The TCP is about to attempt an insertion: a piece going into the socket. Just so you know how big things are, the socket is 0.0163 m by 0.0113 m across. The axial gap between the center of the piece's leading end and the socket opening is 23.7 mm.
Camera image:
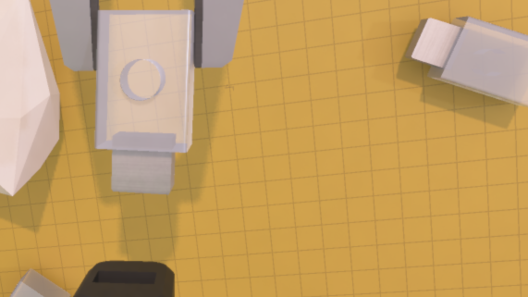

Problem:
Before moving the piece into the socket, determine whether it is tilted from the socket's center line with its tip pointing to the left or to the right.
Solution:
left
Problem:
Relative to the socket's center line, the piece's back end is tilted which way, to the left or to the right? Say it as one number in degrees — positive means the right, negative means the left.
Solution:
2
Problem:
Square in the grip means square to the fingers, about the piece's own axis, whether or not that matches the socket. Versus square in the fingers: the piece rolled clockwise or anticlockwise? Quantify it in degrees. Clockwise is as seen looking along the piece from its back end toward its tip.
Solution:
clockwise, 7°
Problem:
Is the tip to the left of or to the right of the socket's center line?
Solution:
right
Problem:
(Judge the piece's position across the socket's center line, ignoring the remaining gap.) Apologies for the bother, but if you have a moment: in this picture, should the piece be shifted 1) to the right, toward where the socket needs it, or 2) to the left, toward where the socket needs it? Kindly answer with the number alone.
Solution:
2
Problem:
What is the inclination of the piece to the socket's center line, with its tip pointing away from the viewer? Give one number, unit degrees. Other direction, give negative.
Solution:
3
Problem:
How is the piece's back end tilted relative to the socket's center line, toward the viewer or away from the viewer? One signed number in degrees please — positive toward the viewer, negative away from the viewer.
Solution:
3
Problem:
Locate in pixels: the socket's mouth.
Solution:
(125, 277)
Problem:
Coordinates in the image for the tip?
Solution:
(143, 189)
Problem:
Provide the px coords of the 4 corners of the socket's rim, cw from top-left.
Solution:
(98, 270), (156, 272), (154, 284), (91, 282)
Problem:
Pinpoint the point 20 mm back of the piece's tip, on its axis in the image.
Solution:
(145, 114)
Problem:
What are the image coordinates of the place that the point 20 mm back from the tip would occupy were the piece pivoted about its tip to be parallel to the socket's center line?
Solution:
(142, 113)
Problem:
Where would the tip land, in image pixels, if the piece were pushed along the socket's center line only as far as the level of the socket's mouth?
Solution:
(143, 275)
